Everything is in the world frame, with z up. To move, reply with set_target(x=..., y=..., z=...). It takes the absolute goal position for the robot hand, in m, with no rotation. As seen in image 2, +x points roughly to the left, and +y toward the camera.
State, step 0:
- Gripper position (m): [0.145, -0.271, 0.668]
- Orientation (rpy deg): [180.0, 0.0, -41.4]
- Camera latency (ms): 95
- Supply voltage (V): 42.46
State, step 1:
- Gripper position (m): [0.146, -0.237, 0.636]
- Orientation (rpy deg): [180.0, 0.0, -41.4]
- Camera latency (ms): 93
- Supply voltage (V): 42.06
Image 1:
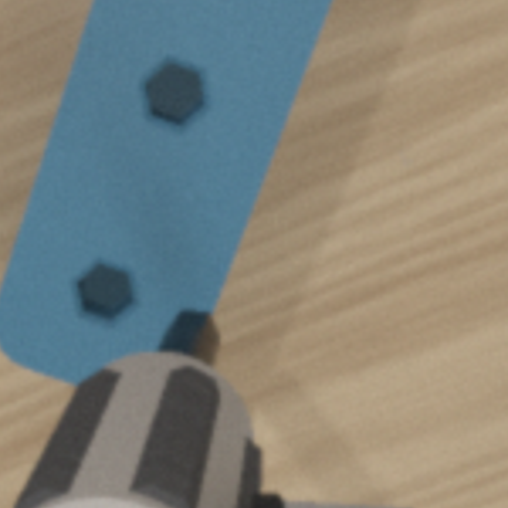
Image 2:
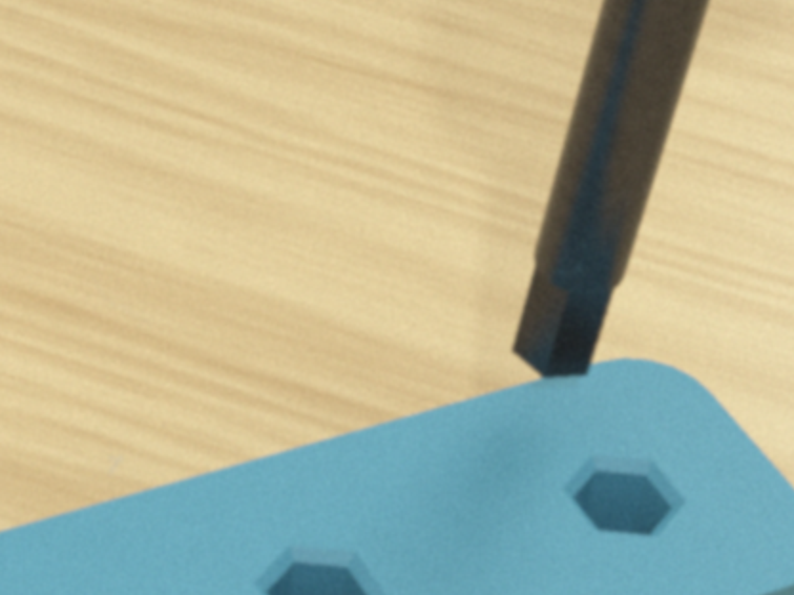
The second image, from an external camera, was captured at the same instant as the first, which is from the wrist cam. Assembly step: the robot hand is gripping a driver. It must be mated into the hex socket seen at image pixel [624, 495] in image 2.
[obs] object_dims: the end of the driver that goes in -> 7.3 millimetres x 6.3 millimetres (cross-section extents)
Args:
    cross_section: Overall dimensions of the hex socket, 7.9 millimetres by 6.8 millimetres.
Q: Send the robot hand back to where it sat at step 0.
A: set_target(x=0.145, y=-0.271, z=0.668)
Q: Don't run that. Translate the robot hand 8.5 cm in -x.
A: set_target(x=0.061, y=-0.237, z=0.636)
